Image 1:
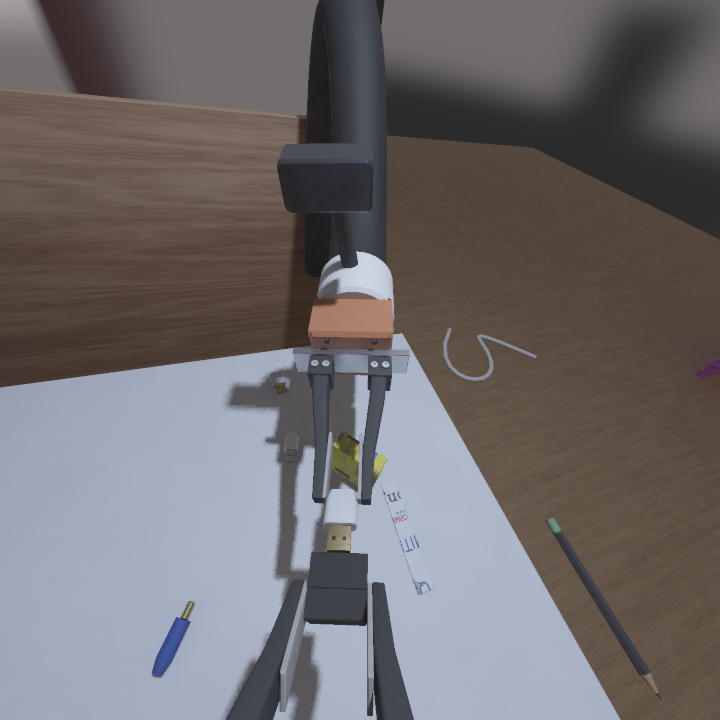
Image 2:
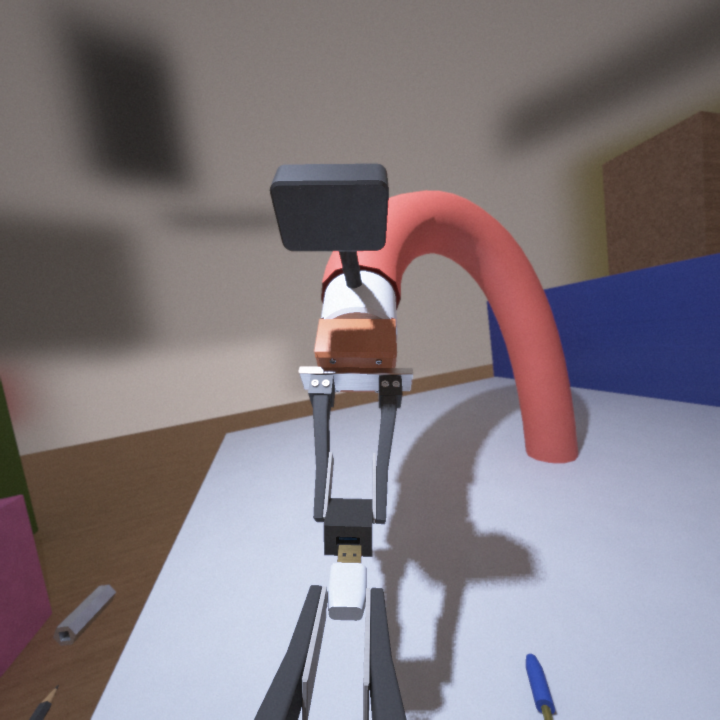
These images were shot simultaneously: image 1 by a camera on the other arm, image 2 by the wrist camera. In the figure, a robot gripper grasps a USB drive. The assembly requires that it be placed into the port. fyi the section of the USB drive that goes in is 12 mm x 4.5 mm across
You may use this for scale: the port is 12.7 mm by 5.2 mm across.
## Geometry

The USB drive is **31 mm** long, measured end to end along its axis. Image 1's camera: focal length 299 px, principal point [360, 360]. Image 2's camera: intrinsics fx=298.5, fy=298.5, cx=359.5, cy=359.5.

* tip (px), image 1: [338, 552]
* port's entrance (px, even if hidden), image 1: [340, 557]
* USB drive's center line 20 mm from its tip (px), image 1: [341, 512]
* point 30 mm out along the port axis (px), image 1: [344, 493]
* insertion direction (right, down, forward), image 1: [-0.03, 0.71, -0.71]
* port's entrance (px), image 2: [347, 541]
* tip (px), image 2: [350, 548]
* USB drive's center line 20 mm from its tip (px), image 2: [347, 587]
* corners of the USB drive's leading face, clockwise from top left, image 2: [338, 544], [361, 545], [361, 551], [339, 550]
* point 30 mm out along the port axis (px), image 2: [342, 593]
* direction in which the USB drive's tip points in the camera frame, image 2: [0.03, -0.31, 0.95]
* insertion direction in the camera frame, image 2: [0.04, -0.16, 0.99]
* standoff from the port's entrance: 2.3 mm
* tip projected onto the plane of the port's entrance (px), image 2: [350, 544]
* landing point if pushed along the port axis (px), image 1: [337, 558]
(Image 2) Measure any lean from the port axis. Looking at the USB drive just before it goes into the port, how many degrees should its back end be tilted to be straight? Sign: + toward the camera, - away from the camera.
+8.7°
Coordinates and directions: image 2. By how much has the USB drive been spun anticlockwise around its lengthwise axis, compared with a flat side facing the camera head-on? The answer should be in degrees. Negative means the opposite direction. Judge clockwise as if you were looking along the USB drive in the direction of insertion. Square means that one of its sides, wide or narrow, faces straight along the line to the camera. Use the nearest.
+3.8
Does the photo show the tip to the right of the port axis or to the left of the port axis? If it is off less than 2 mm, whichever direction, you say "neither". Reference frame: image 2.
neither
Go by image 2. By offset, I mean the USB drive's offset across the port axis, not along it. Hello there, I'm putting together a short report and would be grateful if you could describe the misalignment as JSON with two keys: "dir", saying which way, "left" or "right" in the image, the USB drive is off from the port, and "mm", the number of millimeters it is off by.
{"dir": "right", "mm": 1.6}
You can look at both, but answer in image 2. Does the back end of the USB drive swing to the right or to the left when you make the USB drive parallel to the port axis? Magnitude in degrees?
left, 1.2°
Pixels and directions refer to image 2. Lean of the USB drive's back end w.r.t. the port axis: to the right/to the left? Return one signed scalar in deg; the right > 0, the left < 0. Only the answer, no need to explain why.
+1.2
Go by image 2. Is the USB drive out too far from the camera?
Yes
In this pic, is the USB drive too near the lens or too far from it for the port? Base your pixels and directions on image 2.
Too far
